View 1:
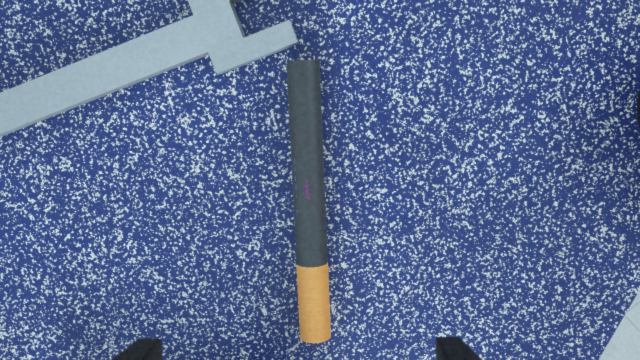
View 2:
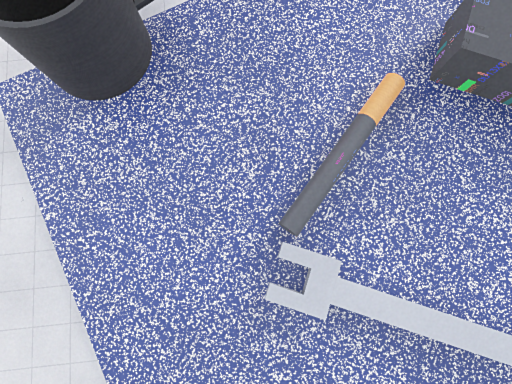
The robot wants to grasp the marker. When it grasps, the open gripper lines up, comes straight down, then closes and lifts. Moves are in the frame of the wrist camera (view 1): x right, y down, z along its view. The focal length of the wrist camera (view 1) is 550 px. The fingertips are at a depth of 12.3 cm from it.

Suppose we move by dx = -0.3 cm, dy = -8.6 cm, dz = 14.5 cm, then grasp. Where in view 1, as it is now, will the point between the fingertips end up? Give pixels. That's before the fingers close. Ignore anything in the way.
(303, 80)

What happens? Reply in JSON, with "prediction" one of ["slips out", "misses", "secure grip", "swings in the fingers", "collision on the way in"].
{"prediction": "secure grip"}

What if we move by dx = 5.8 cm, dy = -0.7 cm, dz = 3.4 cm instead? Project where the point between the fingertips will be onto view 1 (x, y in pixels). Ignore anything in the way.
(505, 285)

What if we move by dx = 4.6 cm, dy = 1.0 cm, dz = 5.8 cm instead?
(444, 323)

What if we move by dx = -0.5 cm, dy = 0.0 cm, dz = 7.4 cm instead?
(292, 284)

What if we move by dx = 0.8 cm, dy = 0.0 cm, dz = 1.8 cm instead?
(331, 326)

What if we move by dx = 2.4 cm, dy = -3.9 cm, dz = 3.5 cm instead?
(385, 175)

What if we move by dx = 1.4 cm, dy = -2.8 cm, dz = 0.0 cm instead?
(361, 223)

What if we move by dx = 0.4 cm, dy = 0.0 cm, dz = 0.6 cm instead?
(315, 340)

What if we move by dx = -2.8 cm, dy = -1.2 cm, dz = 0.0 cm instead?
(171, 294)
